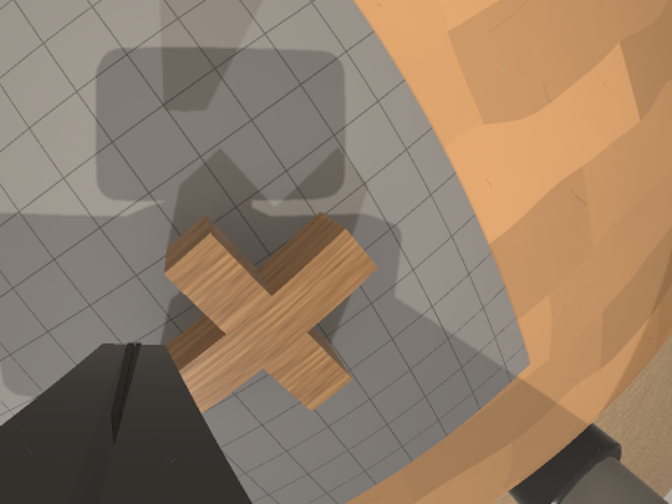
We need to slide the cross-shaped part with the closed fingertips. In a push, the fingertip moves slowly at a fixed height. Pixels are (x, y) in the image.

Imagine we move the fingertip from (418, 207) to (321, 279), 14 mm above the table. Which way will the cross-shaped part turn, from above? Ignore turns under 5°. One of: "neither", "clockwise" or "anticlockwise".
neither
